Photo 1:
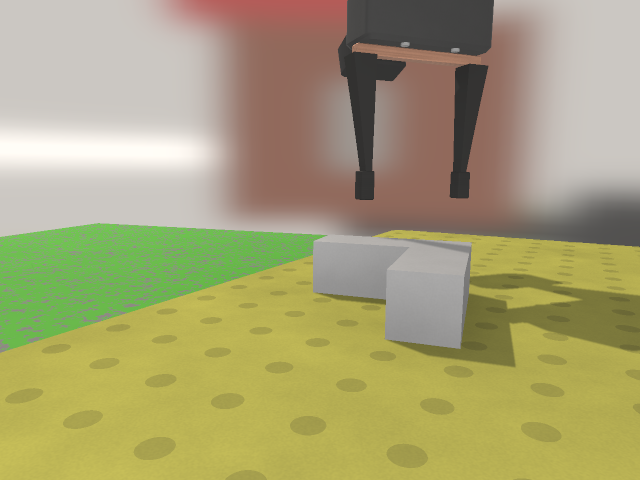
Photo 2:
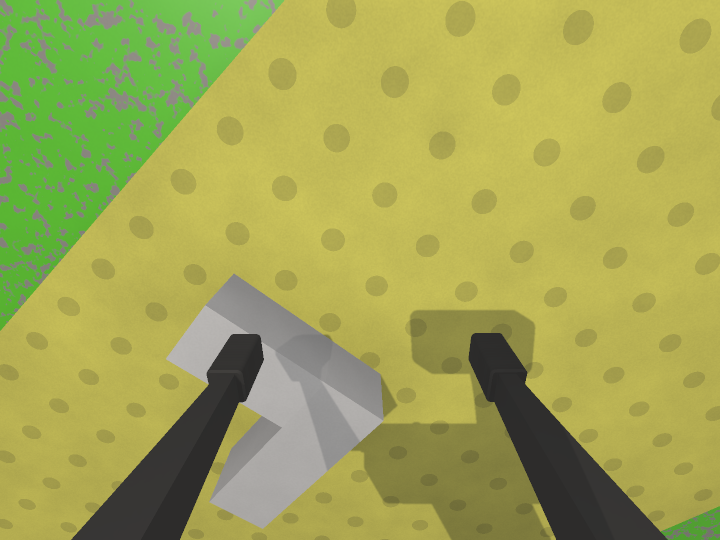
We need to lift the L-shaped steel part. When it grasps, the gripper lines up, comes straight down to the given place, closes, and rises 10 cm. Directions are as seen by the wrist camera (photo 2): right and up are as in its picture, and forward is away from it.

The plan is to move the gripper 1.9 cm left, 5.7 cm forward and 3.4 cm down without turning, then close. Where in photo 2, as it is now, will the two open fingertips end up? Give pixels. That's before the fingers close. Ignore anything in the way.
[256, 393] and [387, 393]

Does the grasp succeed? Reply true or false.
true

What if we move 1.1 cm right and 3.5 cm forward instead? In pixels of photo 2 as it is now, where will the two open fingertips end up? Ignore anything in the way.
[316, 327] and [469, 326]

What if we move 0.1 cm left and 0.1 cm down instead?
[257, 352] and [464, 351]

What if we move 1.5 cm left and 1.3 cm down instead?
[210, 391] and [416, 391]

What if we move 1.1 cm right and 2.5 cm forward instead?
[312, 332] and [478, 331]

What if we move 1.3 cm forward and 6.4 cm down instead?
[273, 533] and [456, 534]

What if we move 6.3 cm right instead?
[479, 347] and [687, 346]

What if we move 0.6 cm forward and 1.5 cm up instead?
[268, 295] and [462, 293]
